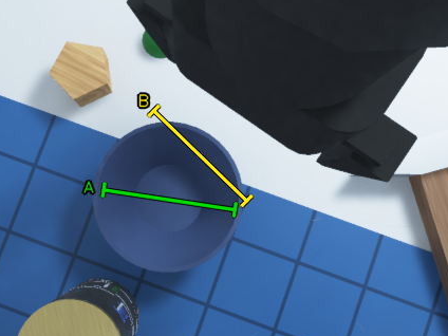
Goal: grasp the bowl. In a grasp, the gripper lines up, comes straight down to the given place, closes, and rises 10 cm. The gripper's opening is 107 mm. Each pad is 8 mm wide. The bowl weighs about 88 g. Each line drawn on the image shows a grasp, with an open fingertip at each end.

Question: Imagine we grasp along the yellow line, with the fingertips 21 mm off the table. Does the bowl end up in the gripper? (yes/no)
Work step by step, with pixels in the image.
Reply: Open fingertips: (153, 110) and (246, 200)
Way in: clear.
The fingers overlap it by 23 mm from their tips.
They meet a corner or a slope.
That's too steep for friction to hold.
Answer: no
